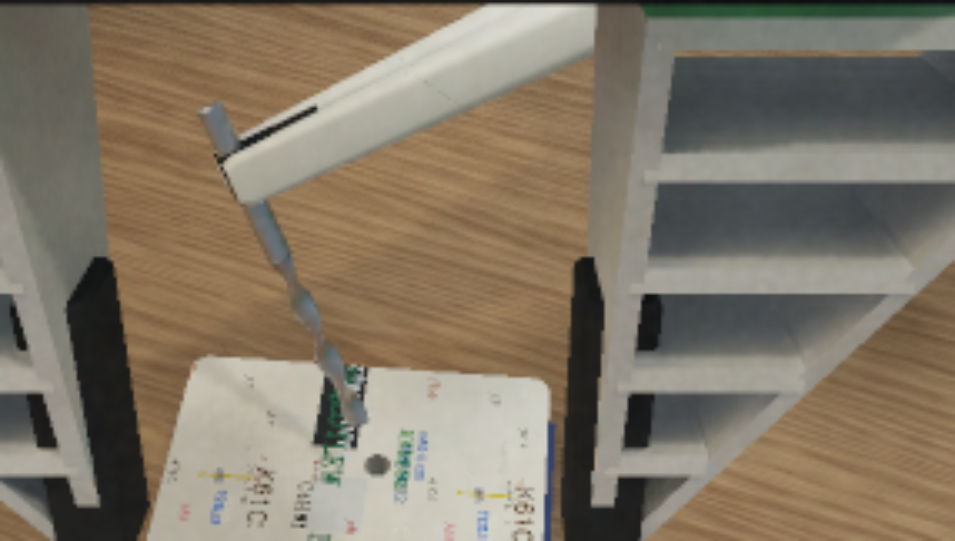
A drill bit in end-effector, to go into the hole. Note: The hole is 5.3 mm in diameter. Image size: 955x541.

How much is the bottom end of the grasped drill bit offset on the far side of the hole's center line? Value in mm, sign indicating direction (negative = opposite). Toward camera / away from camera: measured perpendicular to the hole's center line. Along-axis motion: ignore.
-0.8

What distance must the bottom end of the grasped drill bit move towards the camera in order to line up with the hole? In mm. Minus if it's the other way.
-0.8

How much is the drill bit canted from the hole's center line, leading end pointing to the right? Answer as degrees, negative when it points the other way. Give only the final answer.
19

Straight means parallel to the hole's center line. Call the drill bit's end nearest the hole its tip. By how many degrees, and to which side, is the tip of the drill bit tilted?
19° to the right

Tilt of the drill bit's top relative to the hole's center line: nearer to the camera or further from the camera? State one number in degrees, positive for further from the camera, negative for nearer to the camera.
25

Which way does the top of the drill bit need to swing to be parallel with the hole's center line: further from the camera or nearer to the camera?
nearer
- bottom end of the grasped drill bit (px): [359, 423]
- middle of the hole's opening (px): [377, 465]
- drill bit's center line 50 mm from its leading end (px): [243, 180]
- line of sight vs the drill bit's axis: 65°
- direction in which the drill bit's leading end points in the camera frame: [0.35, 0.80, 0.48]
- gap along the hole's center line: 14.8 mm
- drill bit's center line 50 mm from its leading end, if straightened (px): [343, 227]
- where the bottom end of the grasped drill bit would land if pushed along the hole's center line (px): [362, 469]
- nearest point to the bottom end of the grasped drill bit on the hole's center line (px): [374, 419]
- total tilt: 31°
